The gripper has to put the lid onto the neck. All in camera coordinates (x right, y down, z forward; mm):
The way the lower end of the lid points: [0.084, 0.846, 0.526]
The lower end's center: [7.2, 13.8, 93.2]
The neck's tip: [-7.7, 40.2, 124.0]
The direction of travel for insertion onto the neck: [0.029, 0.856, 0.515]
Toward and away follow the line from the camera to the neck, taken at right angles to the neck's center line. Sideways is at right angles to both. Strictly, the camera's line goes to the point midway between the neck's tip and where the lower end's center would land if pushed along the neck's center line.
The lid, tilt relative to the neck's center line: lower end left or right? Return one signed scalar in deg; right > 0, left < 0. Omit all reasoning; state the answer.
3
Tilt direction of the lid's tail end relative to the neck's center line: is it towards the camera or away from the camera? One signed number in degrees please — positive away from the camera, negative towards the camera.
-1
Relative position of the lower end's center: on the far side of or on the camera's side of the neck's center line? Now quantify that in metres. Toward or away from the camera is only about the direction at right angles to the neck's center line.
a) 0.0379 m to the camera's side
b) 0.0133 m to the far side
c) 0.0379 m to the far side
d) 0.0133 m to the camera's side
d
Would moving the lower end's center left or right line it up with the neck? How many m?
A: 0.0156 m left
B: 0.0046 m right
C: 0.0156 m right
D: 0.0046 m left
A
